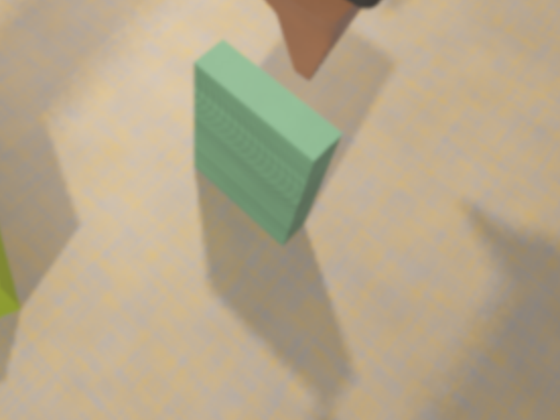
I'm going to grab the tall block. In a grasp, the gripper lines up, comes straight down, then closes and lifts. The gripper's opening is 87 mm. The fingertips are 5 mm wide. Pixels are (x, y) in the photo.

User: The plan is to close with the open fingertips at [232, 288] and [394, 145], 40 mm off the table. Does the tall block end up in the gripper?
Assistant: Yes.
